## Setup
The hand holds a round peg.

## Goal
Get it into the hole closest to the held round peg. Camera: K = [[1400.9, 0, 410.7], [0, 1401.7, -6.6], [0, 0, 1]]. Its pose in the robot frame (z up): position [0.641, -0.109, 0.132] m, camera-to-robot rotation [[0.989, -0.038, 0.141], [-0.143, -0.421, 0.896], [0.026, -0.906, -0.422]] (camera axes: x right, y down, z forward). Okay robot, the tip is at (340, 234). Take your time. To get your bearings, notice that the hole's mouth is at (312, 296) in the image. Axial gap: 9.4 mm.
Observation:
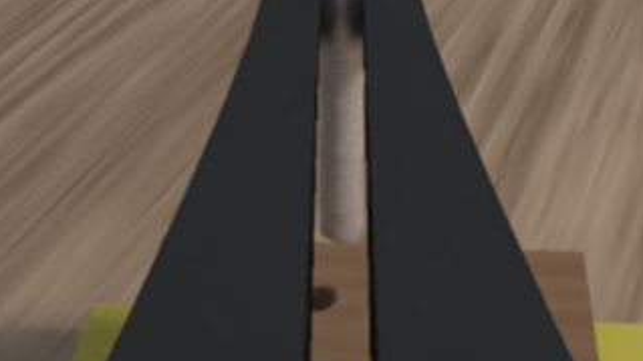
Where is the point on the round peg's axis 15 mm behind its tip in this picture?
(340, 121)
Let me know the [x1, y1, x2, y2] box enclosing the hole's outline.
[290, 282, 334, 309]
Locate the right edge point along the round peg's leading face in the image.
(354, 234)
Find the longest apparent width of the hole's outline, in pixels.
43
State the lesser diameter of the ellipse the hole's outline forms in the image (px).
27
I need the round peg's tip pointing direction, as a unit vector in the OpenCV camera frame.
[-0.03, 0.91, 0.42]
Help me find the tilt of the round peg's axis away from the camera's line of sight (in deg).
56
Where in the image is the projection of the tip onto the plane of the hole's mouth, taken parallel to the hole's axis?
(339, 300)
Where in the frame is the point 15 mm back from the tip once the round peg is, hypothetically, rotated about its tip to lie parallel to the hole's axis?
(340, 121)
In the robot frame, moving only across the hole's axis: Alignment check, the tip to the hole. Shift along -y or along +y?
+y
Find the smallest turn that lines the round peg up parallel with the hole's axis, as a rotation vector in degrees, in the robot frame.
[0, 0, 0]
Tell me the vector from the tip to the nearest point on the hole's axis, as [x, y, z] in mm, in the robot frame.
[-3.1, 1.3, 0.0]
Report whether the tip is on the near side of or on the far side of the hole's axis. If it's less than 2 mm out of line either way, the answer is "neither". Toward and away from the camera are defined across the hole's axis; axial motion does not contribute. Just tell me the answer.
neither
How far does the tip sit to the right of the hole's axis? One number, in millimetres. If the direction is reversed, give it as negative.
3.2
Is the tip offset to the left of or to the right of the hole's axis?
right
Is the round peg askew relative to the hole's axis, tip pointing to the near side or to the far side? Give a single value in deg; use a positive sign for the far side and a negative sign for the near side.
0
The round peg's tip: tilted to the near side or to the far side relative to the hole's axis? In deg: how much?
0°
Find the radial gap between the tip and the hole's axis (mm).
3.4
